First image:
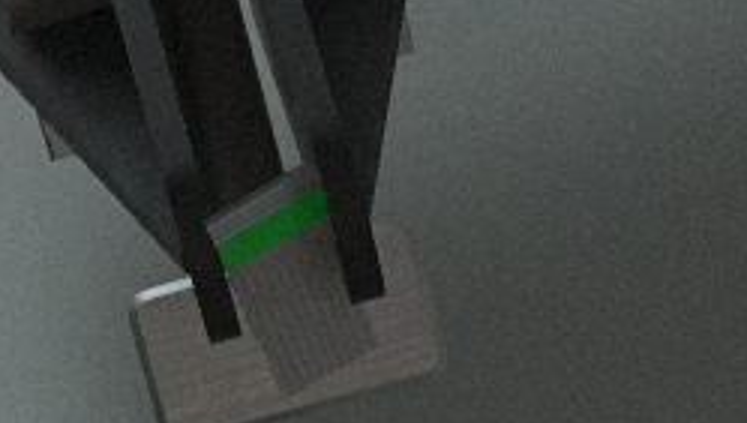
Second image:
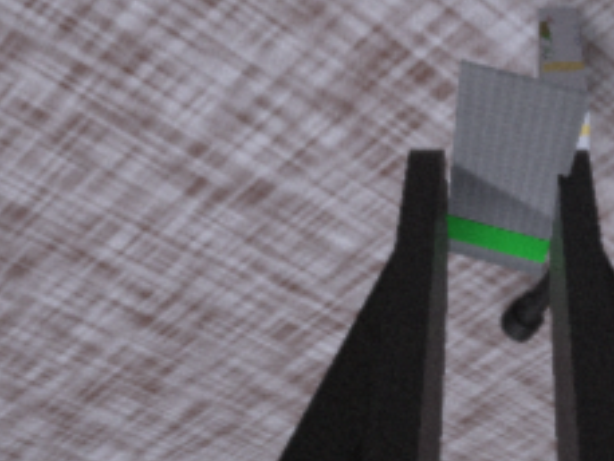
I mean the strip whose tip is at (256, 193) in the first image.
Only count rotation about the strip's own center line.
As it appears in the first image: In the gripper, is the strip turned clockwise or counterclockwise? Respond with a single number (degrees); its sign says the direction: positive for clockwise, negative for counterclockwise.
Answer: -14
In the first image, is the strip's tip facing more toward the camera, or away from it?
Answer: Toward
